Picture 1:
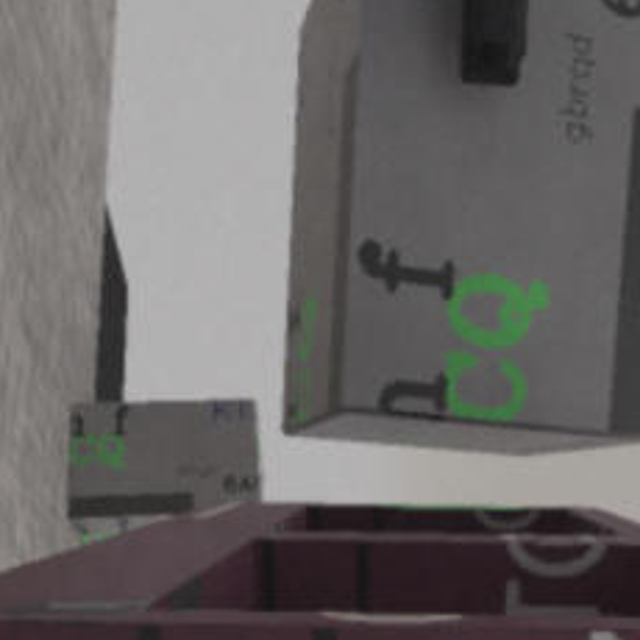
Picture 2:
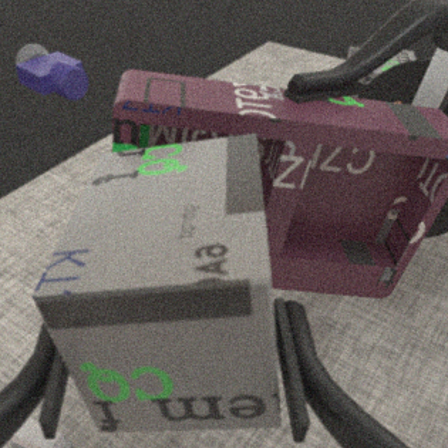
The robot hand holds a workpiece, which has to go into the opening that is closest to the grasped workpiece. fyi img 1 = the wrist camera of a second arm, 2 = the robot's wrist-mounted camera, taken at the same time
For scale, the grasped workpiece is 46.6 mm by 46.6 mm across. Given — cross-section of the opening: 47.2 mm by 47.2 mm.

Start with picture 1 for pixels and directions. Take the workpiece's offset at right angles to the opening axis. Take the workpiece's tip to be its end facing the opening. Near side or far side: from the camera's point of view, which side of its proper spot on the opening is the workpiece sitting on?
Far side
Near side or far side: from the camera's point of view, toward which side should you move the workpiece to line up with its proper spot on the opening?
Near side
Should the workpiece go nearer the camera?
Yes
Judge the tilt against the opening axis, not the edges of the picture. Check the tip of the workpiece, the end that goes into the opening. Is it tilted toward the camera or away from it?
Toward the camera
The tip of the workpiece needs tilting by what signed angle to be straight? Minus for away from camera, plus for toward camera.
-5°
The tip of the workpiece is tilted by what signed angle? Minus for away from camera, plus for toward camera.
+5°
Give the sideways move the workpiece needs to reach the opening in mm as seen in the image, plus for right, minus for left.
-1 mm
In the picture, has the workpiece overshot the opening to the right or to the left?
It has overshot to the right.
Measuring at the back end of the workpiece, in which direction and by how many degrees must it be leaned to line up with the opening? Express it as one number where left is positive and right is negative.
+2°
